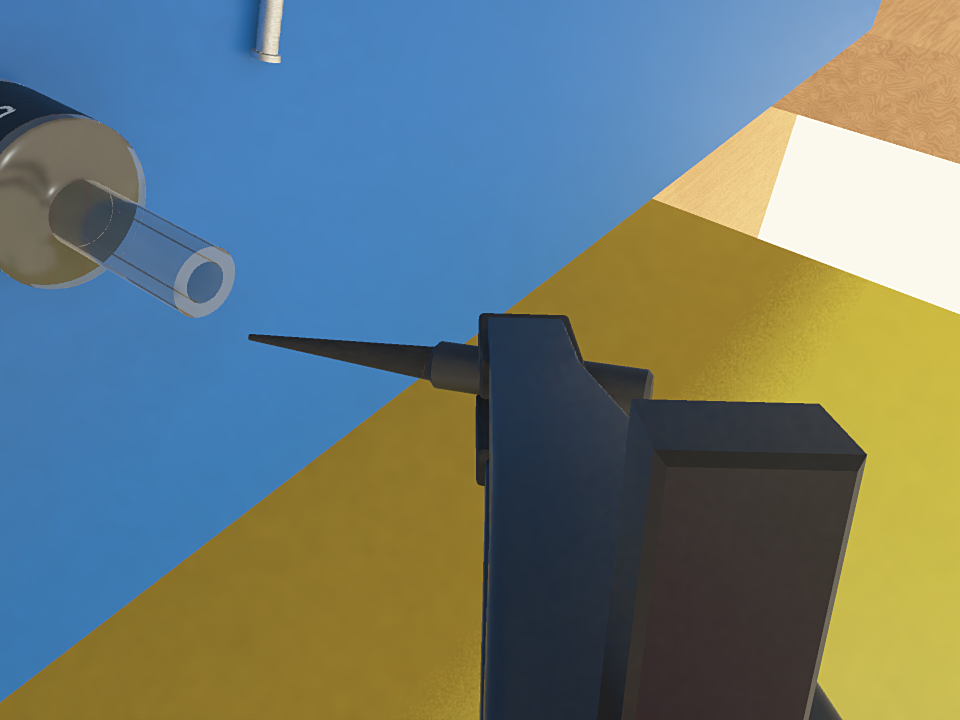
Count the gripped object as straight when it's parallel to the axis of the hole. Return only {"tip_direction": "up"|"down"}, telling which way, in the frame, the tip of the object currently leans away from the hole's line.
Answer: {"tip_direction": "down"}
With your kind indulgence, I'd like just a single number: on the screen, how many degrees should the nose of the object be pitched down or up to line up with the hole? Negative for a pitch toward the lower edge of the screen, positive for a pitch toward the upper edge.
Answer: +19°
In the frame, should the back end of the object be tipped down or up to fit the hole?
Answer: down
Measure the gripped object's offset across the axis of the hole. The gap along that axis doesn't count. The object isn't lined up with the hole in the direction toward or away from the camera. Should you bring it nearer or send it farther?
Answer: Nearer
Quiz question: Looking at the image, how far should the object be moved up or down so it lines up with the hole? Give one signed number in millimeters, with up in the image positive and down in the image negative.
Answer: +5 mm
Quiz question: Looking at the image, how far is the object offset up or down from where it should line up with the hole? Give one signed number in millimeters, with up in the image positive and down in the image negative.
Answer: -5 mm
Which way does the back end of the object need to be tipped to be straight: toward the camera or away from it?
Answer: The back end needs to be tipped toward the camera.
